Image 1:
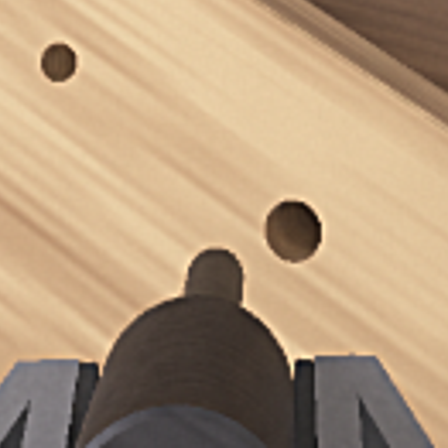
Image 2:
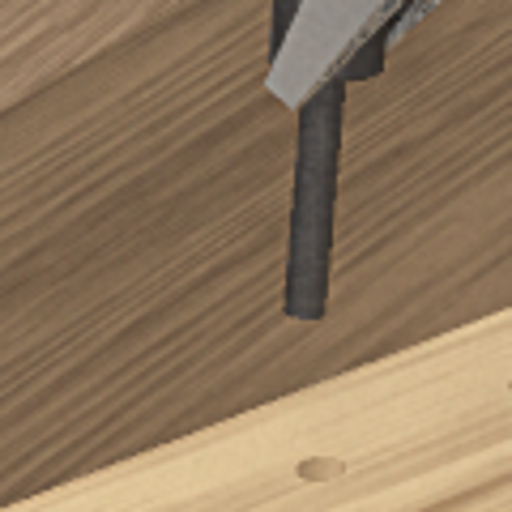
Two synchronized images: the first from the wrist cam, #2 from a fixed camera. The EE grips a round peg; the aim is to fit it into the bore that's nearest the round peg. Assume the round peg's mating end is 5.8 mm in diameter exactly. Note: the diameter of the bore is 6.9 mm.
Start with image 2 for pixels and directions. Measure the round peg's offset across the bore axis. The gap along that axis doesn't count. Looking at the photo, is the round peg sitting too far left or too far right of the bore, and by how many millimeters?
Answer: Too far left, 1.0 mm
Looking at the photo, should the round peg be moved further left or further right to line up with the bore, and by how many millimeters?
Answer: Further right, 1.0 mm
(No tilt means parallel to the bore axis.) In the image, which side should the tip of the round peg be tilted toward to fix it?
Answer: Right
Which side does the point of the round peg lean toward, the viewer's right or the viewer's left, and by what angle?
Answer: The viewer's left, 8°
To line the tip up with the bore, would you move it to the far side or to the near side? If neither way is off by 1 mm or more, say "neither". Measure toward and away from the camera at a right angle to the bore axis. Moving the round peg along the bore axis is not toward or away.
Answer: Far side
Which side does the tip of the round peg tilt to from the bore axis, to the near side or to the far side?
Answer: Near side
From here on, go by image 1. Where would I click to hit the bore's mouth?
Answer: (293, 231)
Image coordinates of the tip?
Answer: (215, 277)
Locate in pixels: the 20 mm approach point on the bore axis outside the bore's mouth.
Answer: (251, 267)
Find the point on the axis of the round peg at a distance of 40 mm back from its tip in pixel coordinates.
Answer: (192, 430)
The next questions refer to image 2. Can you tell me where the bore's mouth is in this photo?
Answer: (320, 469)
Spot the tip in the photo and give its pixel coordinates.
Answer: (304, 313)
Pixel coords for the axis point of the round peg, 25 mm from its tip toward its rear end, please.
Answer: (319, 130)
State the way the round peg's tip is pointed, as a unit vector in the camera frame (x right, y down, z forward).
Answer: [-0.08, 0.98, 0.18]
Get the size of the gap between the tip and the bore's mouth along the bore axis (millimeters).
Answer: 25.0 mm
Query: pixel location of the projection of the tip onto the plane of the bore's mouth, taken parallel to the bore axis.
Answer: (313, 478)
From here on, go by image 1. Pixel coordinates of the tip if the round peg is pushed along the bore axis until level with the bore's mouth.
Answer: (272, 230)
